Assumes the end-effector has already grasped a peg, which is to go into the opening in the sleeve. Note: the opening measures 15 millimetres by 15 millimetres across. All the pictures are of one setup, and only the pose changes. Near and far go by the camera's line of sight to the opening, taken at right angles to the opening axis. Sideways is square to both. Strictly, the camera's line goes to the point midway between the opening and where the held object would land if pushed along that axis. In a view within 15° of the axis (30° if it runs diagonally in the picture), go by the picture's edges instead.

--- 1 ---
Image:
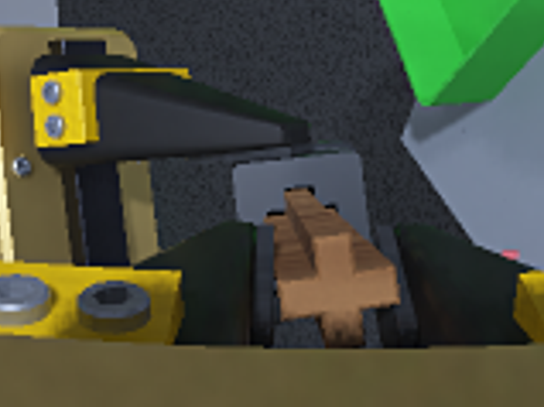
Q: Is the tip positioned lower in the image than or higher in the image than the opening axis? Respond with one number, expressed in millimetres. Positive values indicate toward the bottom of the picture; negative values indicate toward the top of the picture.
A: -1.4
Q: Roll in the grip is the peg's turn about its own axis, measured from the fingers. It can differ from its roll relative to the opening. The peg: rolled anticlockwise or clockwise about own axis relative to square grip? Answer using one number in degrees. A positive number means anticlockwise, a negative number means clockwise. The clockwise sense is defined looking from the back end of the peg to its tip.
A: +8
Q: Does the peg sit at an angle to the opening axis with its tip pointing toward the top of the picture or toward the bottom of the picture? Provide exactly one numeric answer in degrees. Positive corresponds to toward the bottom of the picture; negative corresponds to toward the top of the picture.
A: 0
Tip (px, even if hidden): [299, 223]
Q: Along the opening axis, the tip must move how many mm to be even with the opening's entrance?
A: Unclear from nearly end-on: about 6 to 27 mm. A side view would help.

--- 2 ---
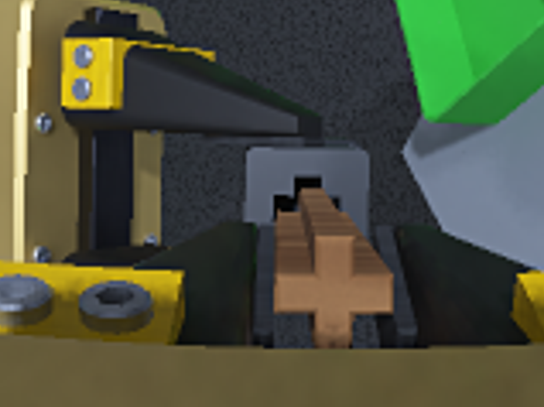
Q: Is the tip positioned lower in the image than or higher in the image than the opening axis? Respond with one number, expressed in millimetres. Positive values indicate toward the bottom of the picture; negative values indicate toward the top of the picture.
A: 0.0
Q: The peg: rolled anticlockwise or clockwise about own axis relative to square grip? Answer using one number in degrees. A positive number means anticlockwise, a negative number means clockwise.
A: 0
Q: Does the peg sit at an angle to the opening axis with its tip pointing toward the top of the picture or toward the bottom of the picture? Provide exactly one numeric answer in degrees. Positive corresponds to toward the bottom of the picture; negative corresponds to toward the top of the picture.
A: 0
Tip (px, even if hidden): [311, 222]
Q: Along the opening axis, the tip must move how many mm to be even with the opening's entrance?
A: Unclear from nearly end-on: about 16 to 38 mm. A side view would help.

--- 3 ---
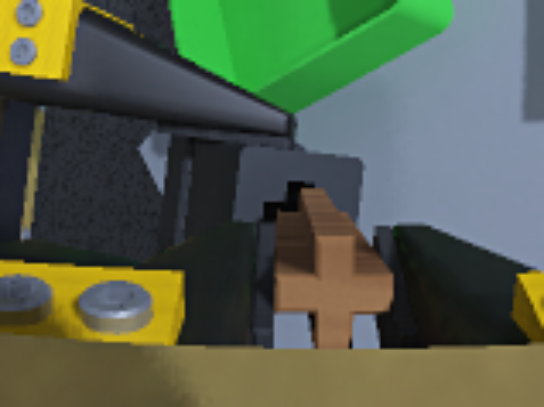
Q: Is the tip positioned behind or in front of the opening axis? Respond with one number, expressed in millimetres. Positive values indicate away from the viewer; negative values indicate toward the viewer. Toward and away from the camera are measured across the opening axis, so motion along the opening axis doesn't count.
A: 0.0
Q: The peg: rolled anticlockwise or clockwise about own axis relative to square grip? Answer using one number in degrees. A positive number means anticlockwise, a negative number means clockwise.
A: 0
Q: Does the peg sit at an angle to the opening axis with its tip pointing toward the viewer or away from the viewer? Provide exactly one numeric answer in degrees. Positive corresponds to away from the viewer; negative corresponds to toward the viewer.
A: +23
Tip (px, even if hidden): [311, 222]
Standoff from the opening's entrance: 6.4 mm

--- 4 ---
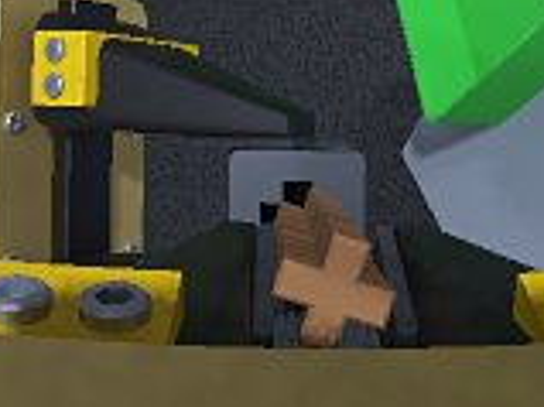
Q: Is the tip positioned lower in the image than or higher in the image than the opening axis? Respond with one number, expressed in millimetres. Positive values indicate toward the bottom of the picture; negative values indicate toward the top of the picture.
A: +0.1
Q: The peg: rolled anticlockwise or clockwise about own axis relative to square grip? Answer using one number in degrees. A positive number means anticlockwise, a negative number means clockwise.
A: -17
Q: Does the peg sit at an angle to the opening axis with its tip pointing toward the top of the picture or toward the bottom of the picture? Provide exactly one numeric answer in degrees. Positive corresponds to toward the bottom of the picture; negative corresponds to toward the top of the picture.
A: 0
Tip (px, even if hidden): [311, 222]
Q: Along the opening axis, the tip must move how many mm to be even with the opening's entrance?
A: Unclear from nearly end-on: about 0 to 18 mm. A side view would help.

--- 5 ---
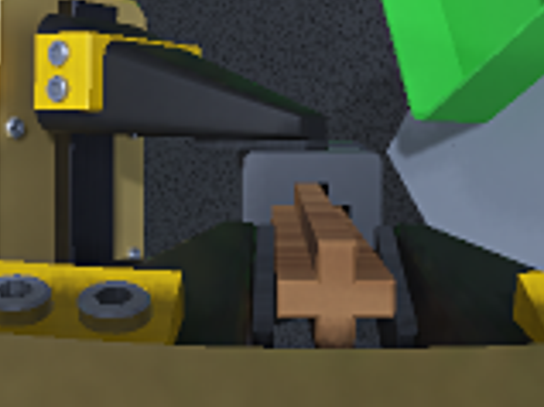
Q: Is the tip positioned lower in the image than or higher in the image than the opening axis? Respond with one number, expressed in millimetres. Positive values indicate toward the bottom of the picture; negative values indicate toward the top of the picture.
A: -1.2
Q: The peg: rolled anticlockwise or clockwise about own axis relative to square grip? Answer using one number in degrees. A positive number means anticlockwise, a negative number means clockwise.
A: 0
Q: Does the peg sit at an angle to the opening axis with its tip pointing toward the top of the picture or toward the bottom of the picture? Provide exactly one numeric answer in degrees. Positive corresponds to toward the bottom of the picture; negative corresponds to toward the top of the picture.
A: -1
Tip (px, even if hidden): [305, 217]
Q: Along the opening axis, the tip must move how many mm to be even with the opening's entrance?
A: Unclear from nearly end-on: about 0 to 14 mm. A side view would help.
